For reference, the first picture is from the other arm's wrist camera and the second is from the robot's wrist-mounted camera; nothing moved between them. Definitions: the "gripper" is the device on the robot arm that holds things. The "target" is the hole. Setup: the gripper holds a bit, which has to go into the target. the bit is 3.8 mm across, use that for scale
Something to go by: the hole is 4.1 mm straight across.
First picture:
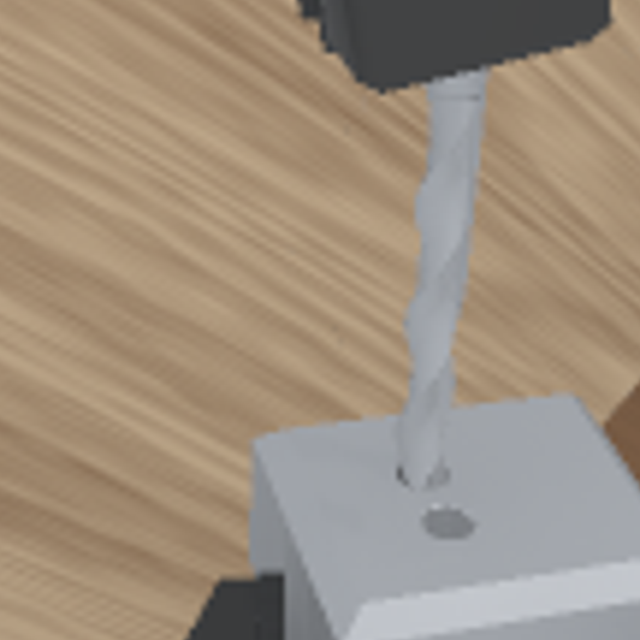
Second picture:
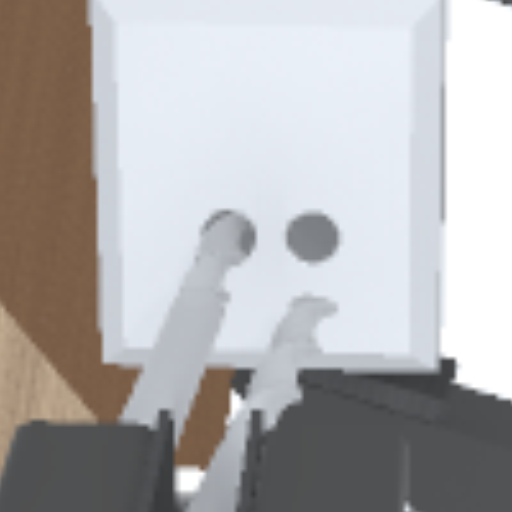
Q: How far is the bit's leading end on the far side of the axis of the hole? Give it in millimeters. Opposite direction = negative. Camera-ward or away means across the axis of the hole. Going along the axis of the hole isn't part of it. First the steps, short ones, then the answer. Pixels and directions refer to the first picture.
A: The first picture: leading end at (414, 476), hole at (448, 522)
The second picture: leading end at (313, 306), hole at (312, 238)
Let g be the gap along the axis, d the offset away from the first picture's camera, and s the offset to the right in the first picture
s ≈ -3.1 mm
In the first picture it looks 3.2 mm out along the axis: 0.78 g + 0.63 d + 0.01 s = 3.2
In the second picture it looks 1.5 mm across the axis (right is positive): -0.99 d + 0.13 s = 1.5
Solving: g = 5.7 mm, d = -1.9 mm
Answer: -1.9

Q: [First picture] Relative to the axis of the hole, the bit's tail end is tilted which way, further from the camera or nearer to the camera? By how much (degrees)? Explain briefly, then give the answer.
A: If it were straight, the bit would be seen about 53° from end-on
It's seen about 56° from end-on
Its tail end leans 56 - 53 = 3° further from the camera, so its leading end points nearer to the camera
Answer: further, 3 degrees

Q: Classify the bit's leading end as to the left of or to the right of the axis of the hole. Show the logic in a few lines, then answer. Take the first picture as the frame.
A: Leading end at (414, 476), hole at (448, 522)
Gap along the axis ≈ 5.8 mm
Pushed straight in, it lands at (408, 533)
Its miss has a component of 38.7 px to the left
Scale that way ≈ 12.62 px/mm
Offset = 38.7 / 12.62 = 3.1 mm
Answer: left

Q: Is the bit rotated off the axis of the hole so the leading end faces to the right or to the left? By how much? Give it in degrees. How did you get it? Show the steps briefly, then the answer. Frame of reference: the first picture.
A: Leading end at (414, 476)
30 mm back along its center line: (450, 109)
If it were straight, that would be at (447, 119)
The difference has a component of 1.4 px to the right
At about 15.02 px/mm, that's 1.4 / 15.02 = 0.1 mm
Its tail end leans asin(0.1 / 30) = 0° that way
Answer: 0 degrees
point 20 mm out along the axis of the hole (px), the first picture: (473, 309)
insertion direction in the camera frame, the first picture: [-0.02, 0.74, 0.67]
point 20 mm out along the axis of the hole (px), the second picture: (287, 325)
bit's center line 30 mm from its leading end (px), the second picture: (248, 453)
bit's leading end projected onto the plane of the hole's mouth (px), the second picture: (320, 282)
